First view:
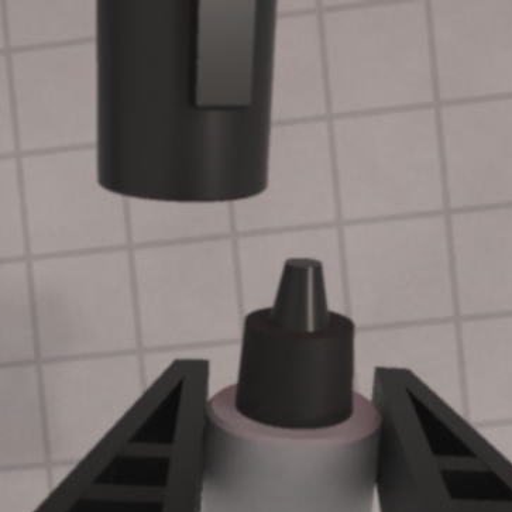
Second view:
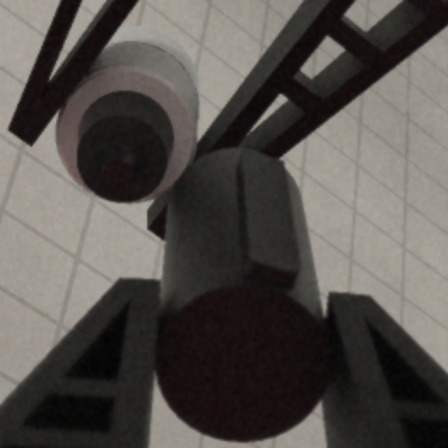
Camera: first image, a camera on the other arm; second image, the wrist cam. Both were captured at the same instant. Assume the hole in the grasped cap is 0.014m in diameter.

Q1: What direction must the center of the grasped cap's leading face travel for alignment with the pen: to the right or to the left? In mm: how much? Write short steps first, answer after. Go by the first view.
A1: Leading end at (182,185), pen at (303,262)
Gap along the axis ≈ 9.2 mm
Pushed straight on, it lands at (180,276)
Its miss has a component of 122.3 px to the left
Scale that way ≈ 9.51 px/mm
Offset = 122.3 / 9.51 = 12.9 mm
Final answer: 12.9 mm right
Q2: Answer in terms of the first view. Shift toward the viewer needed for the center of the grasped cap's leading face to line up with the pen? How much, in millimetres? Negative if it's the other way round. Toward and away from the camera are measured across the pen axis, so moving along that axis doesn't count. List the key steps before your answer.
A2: The first view: leading end at (182,185), pen at (303,262)
The second view: leading end at (235,212), pen at (118,175)
Let g be the gap along the axis, d the offset away from the first view's camera, and s the offset to the right in the first view
s ≈ -12.9 mm
In the first view it looks 6.8 mm out along the axis: 0.97 g + 0.25 d + 0.01 s = 6.8
In the second view it looks 1.6 mm out along the axis: 0.32 g + 0.85 d - 0.41 s = 1.6
Solving: g = 9.1 mm, d = -7.8 mm
Final answer: -7.8
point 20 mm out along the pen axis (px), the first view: (316,69)
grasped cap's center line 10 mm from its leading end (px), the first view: (185,80)
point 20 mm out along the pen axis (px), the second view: (108,230)
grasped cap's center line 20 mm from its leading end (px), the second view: (238,275)
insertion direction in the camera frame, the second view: [0.01, -0.44, 0.90]
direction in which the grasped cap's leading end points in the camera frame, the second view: [0.01, -0.44, 0.90]
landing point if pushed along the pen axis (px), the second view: (234,188)
